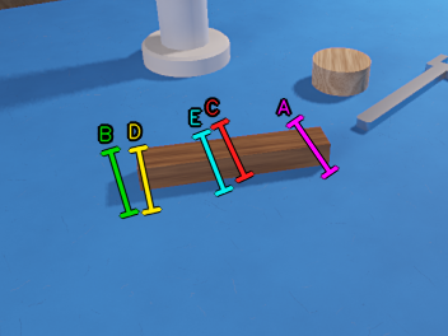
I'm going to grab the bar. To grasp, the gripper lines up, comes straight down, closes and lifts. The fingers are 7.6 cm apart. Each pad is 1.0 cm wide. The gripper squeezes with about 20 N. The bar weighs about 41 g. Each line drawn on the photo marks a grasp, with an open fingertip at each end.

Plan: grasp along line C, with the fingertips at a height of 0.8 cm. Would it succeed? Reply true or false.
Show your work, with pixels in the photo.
Open fingertips: (219, 124) and (244, 177)
Way in: clear.
The fingers overlap it by 1.1 cm from their tips.
Width at the pads: 2.5 cm
Once gripped, the pads press on it head-on.
Weight: about 41 g
Center of mass: (235, 156), 0.0 cm horizontally from the middle of where it's gripped
The pads can hold that.
Answer: true
